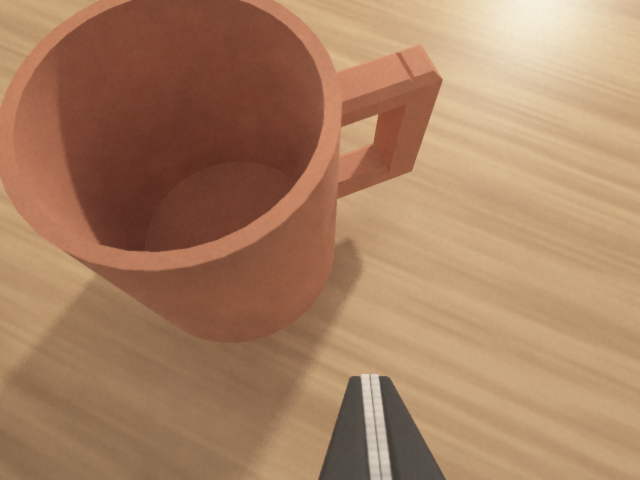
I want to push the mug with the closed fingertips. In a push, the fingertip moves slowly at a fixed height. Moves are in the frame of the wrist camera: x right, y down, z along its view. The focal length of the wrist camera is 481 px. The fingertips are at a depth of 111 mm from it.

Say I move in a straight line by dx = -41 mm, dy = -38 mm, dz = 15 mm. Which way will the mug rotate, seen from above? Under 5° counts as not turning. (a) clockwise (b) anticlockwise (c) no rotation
a

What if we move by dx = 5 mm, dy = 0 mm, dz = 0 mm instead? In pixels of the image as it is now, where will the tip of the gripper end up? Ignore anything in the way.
(390, 389)

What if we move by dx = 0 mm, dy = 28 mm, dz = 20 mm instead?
(361, 471)
